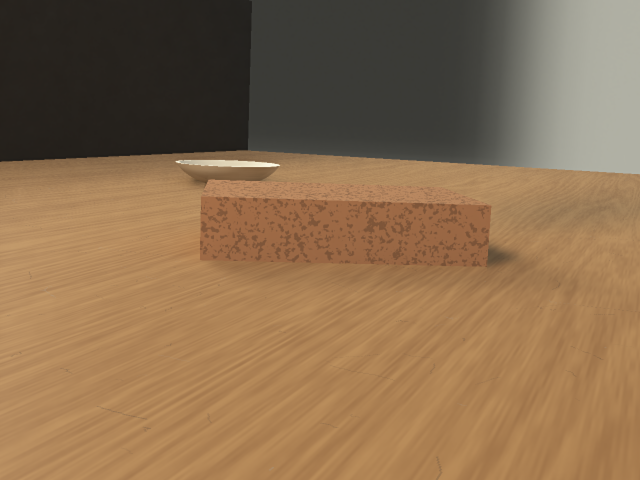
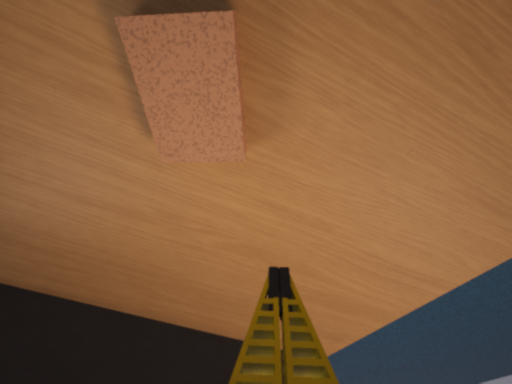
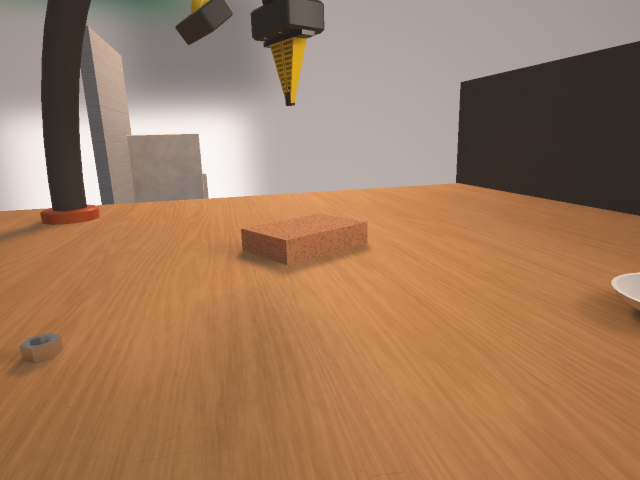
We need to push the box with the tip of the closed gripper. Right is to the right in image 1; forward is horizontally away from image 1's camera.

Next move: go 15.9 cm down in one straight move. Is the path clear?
Yes
